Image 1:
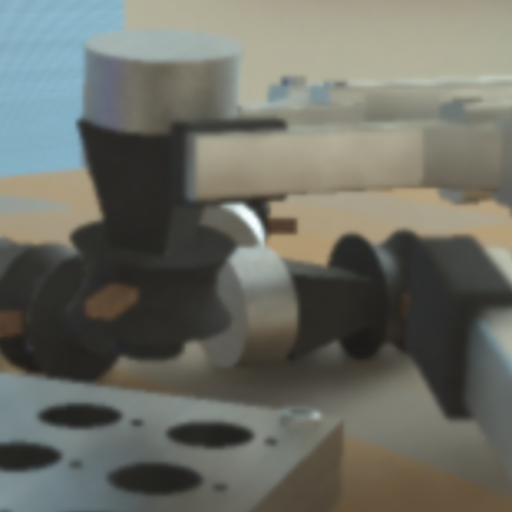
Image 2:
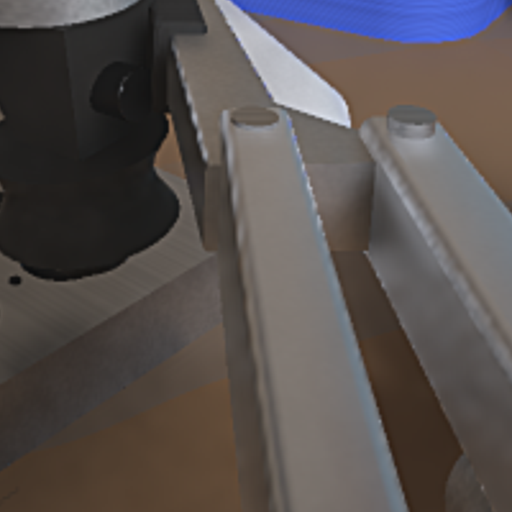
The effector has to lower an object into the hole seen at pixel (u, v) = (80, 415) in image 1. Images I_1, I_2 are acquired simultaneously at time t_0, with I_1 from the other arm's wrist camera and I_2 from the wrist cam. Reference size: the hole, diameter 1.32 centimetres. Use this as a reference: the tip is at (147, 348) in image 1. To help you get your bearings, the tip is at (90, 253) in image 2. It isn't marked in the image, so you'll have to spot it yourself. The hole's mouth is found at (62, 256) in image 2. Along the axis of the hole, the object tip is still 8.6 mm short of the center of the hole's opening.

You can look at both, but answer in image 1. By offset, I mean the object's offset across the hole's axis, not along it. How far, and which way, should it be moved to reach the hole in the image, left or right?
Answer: 10.6 mm left
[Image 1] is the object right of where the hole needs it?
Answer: yes
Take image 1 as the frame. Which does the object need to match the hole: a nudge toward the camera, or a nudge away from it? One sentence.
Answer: It needs a nudge toward the camera.
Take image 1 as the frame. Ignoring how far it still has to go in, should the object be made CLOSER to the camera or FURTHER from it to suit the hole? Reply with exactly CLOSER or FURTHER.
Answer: CLOSER
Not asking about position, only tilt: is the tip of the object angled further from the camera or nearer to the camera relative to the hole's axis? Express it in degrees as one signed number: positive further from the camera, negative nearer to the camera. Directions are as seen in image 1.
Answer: 6
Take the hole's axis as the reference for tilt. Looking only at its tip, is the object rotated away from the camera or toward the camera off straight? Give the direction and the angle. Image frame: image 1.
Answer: Away from the camera, 6°
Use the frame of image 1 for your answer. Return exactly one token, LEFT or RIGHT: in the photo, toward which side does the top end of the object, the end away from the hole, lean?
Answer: RIGHT
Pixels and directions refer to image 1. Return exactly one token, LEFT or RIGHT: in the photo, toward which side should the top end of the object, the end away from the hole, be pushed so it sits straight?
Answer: LEFT
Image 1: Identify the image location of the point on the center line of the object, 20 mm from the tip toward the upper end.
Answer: (153, 230)
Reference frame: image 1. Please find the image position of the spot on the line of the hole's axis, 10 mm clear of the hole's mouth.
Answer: (80, 353)
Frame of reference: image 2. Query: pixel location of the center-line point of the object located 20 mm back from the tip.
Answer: (70, 124)
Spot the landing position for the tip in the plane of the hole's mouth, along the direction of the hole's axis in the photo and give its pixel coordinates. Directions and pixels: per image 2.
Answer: (91, 305)
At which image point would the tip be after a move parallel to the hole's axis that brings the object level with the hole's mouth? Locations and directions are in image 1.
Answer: (146, 399)
